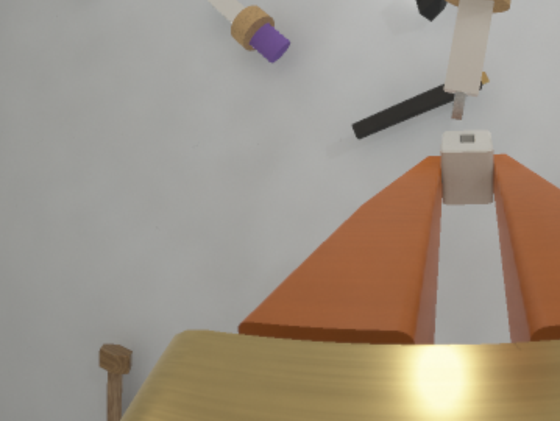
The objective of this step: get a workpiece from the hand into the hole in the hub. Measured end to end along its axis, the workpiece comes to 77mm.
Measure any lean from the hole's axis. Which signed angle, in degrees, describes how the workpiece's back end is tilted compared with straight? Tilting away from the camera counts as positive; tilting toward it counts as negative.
+17°
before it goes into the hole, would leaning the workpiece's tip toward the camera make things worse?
yes
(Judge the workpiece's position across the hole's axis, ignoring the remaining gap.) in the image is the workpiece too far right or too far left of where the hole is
too far left
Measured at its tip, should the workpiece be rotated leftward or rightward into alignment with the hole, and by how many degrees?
Rightward, 12°
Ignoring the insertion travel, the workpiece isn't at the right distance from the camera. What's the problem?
It's too close to the camera.
